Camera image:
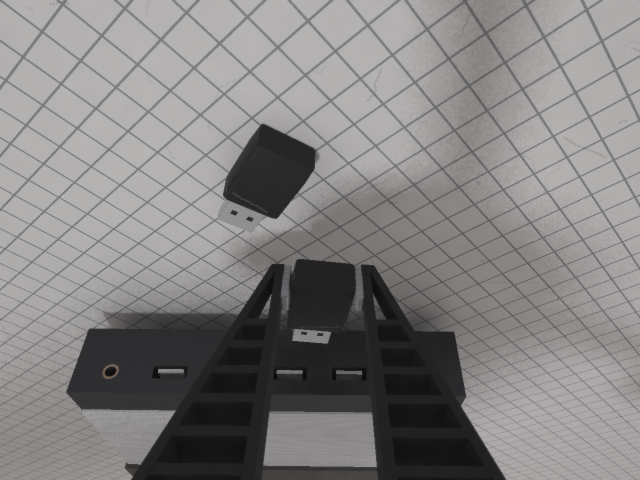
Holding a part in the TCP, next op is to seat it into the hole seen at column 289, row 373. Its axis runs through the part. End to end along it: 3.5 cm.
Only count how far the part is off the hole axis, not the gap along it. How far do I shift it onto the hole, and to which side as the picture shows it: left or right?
8 mm to the left
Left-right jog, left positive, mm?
8 mm
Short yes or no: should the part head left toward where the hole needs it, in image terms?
Yes
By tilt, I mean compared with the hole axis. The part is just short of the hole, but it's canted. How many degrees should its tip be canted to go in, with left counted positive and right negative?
-8°
